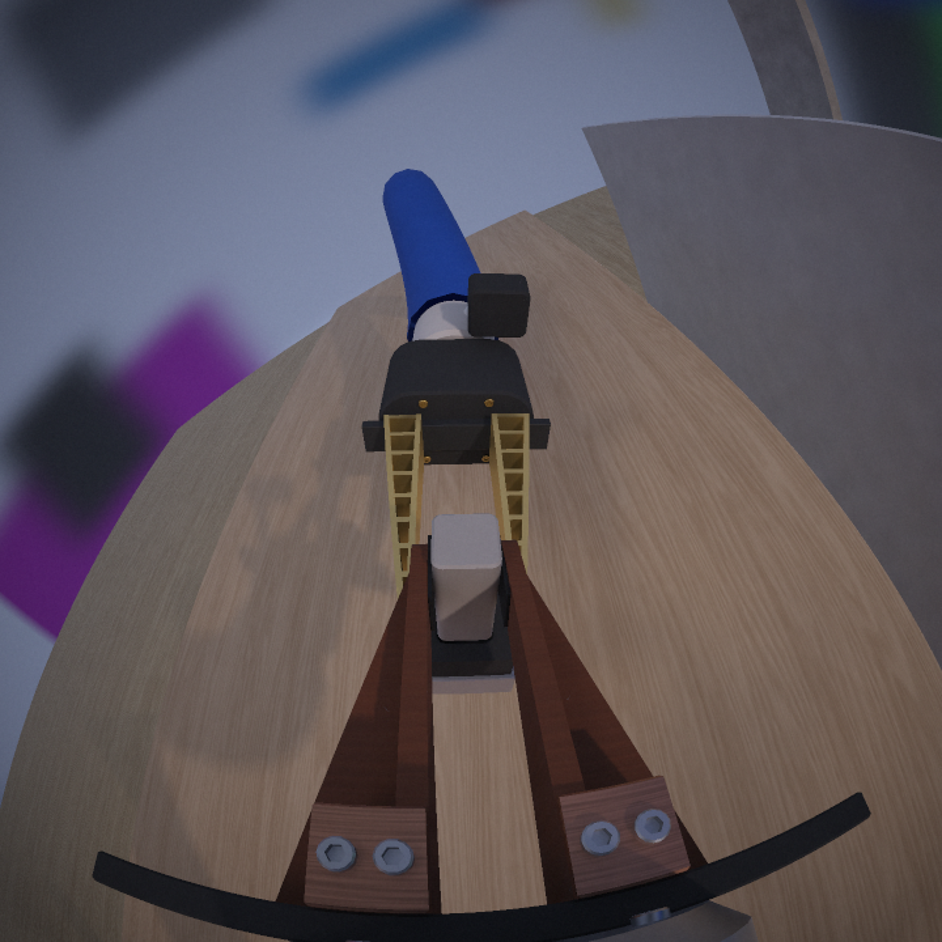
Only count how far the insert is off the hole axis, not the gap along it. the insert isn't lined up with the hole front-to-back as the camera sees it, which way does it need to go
back, away from the camera
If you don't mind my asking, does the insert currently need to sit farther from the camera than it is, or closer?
farther
